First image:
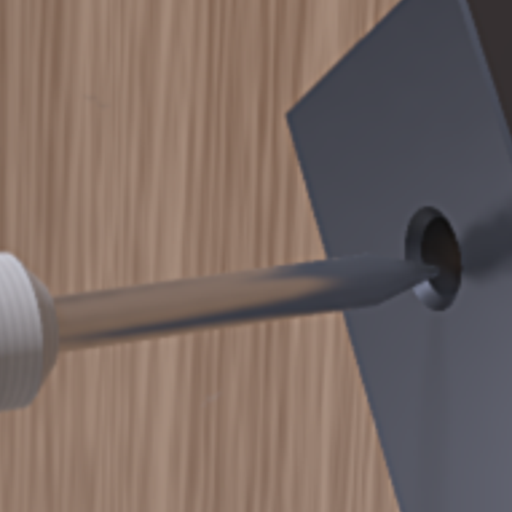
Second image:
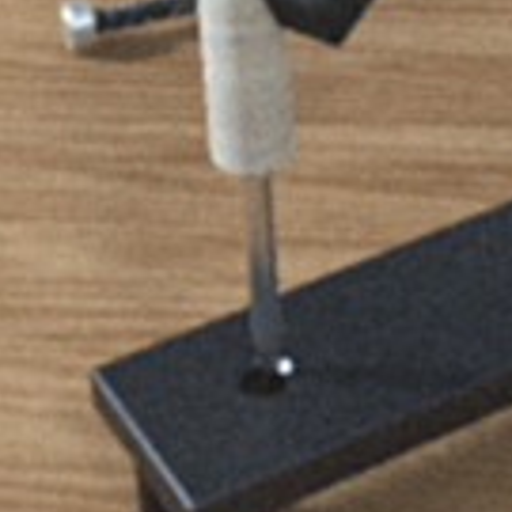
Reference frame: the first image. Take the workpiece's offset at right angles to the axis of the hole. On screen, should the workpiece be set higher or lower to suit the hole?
higher

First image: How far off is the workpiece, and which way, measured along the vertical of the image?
0.9 mm toward the bottom

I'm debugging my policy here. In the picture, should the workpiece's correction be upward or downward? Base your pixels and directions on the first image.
Upward

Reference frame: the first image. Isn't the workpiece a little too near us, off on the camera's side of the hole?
Yes
